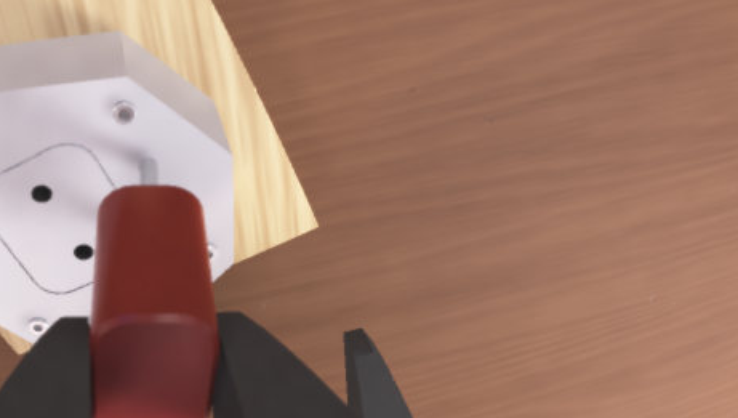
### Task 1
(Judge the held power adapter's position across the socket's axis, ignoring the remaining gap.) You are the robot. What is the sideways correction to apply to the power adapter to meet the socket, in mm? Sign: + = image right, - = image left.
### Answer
-19.6 mm

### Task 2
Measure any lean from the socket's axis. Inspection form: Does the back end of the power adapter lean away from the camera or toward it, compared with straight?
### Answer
The back end leans 2° away from the camera.

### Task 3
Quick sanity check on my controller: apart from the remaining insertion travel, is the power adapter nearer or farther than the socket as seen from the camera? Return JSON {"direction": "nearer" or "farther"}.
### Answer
{"direction": "nearer"}

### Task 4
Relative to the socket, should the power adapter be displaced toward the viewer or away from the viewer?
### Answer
Away from the viewer

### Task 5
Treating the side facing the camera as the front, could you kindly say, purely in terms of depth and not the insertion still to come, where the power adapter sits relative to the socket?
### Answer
In front of it

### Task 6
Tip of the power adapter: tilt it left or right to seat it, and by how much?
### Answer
Left by 3°

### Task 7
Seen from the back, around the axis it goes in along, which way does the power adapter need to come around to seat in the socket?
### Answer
Counterclockwise

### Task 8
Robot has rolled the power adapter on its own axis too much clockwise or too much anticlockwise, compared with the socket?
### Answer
clockwise
